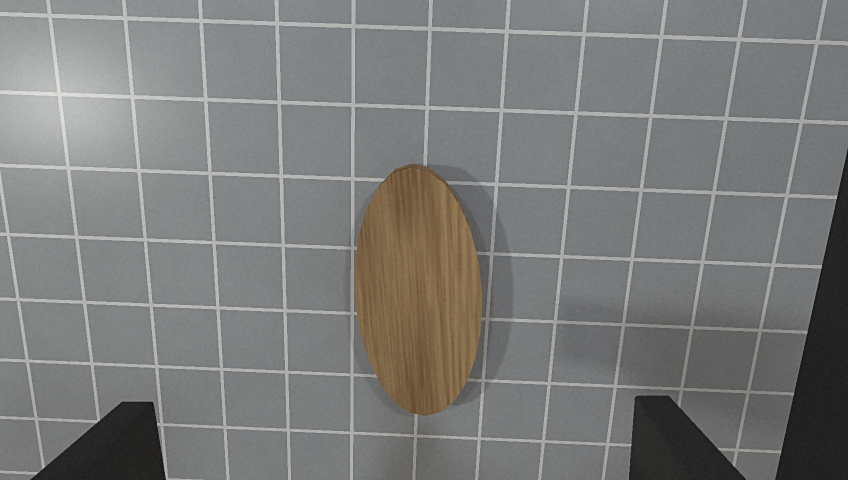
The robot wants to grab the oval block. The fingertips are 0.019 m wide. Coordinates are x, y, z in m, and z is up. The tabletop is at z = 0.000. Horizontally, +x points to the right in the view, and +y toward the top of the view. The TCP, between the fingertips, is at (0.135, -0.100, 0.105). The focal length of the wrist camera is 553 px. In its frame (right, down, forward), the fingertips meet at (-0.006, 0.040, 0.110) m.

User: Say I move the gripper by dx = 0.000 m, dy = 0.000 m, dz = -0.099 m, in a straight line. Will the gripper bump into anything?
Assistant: No

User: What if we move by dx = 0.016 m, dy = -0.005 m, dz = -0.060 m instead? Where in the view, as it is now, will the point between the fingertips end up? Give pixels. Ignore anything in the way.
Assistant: (460, 338)

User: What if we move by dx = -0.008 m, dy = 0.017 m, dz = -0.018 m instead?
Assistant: (363, 326)

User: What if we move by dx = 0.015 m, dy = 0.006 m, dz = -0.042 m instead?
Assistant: (460, 331)
